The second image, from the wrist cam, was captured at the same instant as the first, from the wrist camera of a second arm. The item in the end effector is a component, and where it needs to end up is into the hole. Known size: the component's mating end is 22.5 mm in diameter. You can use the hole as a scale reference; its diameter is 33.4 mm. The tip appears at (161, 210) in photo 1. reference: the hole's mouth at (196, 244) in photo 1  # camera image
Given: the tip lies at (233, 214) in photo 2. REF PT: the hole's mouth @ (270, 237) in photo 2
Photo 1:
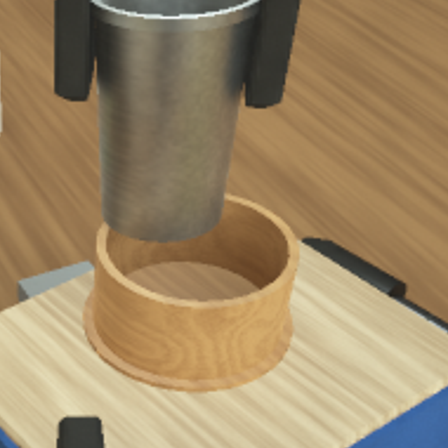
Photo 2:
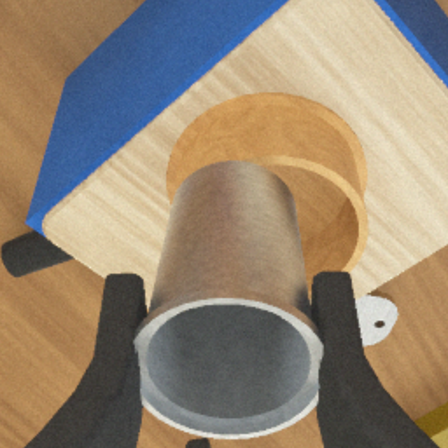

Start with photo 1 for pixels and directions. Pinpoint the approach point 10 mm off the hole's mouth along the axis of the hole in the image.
(202, 197)
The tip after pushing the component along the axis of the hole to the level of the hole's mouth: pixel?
(160, 220)
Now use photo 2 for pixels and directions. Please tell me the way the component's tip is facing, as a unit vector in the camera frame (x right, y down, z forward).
[0.02, -0.65, 0.76]
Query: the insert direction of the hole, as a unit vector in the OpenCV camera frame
[-0.01, -0.70, 0.72]
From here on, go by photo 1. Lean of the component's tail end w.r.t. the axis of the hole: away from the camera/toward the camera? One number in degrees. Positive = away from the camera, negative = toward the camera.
3.4
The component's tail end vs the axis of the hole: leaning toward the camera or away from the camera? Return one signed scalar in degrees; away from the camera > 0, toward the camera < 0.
3.4
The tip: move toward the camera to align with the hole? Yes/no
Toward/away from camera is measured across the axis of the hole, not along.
Yes
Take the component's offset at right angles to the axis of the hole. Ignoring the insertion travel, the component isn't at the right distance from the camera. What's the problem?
It's too far from the camera.
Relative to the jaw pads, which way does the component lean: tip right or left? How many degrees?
Right, 1.8°
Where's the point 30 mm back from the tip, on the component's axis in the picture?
(171, 49)
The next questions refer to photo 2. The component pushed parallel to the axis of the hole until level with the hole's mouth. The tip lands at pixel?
(233, 207)
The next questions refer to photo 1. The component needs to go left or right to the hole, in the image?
Right
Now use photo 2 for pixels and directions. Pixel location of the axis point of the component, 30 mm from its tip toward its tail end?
(229, 327)
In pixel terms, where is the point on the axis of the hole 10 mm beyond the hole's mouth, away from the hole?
(272, 273)
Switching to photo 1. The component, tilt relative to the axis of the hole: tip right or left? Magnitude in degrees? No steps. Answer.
Right, 2.0°
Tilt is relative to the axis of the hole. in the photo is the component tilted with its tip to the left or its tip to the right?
right
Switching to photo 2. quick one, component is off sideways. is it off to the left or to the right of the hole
to the left
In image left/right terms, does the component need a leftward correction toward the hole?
No
